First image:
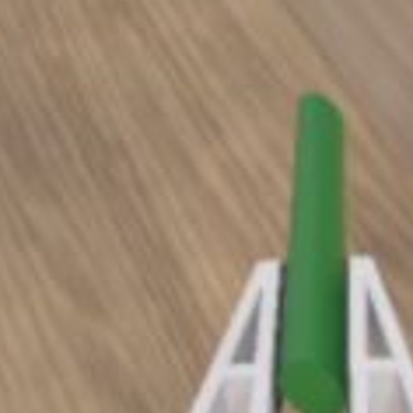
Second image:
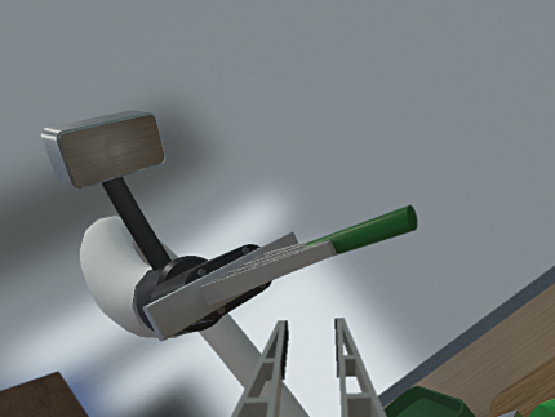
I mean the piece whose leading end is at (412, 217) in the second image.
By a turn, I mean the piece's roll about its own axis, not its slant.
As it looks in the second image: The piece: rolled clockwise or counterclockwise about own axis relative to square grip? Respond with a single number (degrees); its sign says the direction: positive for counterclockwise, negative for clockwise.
-27
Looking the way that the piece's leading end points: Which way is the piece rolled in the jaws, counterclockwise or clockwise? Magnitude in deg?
27 degrees counterclockwise
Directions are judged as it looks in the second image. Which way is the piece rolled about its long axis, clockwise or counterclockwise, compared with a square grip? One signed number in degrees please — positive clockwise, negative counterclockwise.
+27
